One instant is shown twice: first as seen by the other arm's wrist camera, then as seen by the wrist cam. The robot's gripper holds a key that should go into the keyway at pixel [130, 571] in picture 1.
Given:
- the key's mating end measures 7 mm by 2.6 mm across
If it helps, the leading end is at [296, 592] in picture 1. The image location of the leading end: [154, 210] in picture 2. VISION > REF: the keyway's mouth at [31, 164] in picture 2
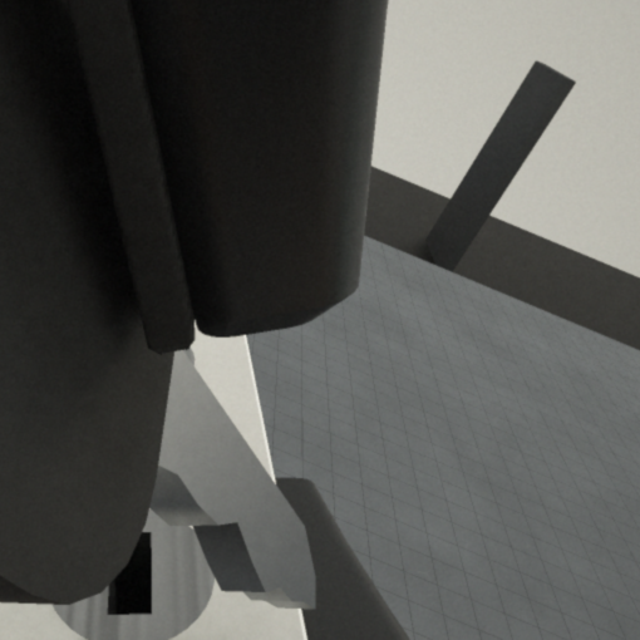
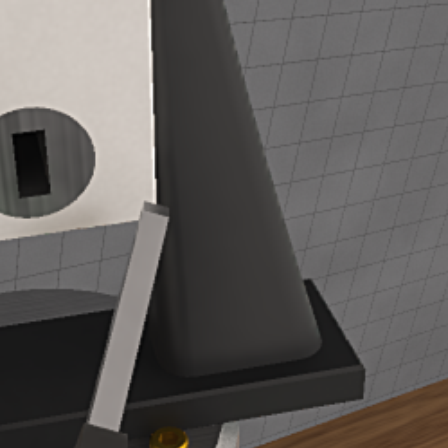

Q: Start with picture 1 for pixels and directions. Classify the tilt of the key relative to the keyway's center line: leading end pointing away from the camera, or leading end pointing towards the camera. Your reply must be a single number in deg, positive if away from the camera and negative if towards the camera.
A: 20
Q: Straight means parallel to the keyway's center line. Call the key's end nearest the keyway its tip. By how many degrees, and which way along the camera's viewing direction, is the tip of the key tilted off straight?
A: 20° away from the camera
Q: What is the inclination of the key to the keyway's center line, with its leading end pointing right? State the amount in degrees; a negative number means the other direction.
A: 21
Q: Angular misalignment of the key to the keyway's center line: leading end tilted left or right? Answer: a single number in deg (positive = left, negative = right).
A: -21
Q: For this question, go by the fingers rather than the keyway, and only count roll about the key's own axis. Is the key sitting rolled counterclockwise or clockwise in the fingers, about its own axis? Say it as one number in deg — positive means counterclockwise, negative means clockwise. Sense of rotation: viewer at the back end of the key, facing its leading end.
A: -12
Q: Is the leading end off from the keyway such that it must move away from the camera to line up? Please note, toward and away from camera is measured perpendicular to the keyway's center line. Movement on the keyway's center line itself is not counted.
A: yes
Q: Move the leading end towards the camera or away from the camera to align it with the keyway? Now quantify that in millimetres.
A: away, 3.8 mm
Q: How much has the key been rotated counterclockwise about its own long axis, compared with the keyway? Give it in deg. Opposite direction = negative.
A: -13
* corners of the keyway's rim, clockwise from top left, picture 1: [111, 532], [151, 532], [151, 614], [107, 615]
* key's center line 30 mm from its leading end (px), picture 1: [98, 358]
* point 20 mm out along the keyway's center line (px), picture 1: [120, 362]
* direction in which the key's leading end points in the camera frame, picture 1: [0.42, 0.59, 0.69]
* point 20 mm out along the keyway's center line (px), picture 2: [59, 287]
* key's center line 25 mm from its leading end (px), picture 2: [99, 433]
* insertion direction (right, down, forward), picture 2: [-0.19, -0.56, 0.81]
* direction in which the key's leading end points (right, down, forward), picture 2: [0.21, -0.78, 0.59]
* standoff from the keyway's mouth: 3.9 mm
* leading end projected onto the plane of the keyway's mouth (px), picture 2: [146, 189]
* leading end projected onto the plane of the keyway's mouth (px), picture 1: [292, 627]
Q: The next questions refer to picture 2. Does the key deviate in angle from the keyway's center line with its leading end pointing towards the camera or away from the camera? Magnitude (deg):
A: towards, 13 degrees
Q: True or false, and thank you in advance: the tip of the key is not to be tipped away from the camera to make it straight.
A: False
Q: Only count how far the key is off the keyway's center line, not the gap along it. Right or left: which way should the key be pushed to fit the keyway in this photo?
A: It should be pushed to the left.
